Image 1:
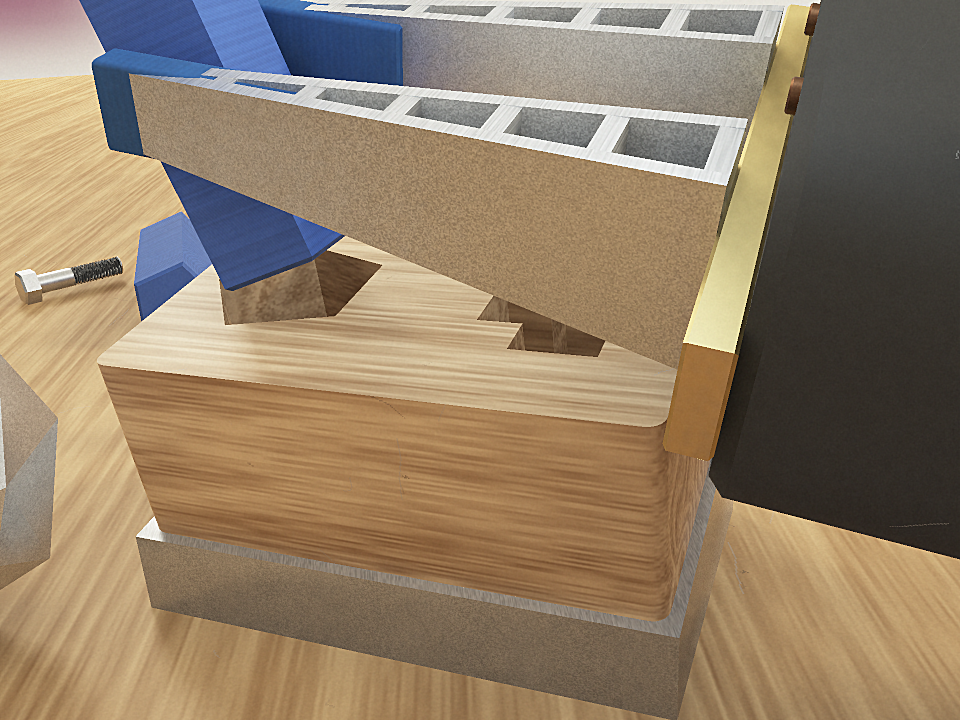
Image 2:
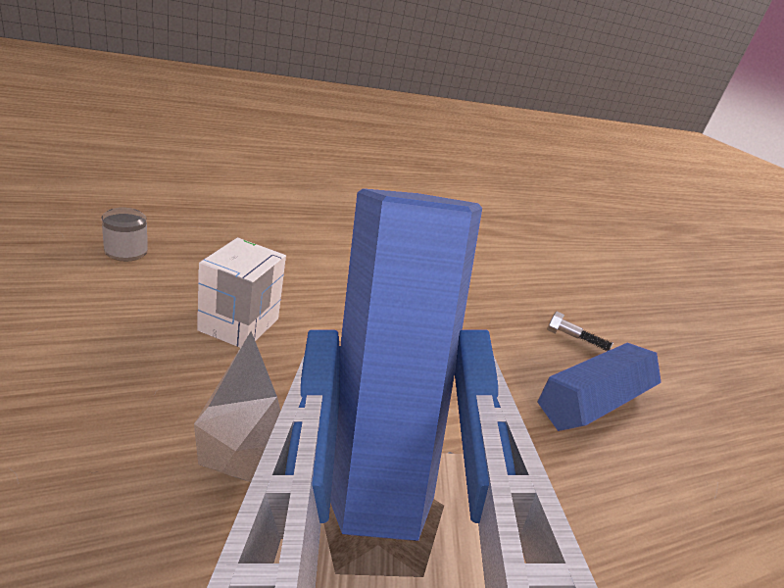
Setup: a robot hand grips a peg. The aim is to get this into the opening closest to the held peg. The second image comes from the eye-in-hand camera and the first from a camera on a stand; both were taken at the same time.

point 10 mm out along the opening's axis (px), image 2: (382, 497)
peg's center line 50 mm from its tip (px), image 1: (168, 9)

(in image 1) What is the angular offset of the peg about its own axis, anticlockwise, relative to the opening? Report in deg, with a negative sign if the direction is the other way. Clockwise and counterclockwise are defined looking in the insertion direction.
0.6

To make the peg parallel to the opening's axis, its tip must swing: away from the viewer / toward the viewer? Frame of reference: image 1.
away
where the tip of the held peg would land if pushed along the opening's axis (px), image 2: (378, 521)
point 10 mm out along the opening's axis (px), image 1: (284, 239)

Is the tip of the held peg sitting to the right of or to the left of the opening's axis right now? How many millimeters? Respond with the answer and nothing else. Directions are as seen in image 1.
left, 0.3 mm
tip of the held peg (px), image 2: (379, 507)

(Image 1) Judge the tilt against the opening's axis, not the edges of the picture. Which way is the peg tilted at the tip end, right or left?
Right
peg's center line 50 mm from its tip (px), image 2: (404, 324)
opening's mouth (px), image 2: (381, 521)
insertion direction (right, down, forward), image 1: [0.11, 0.85, 0.52]
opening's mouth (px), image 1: (295, 284)
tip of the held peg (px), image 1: (287, 259)
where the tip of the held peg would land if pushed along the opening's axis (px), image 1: (293, 286)
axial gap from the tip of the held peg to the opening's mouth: 6.0 mm
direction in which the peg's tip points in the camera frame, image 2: [-0.13, 0.96, 0.24]
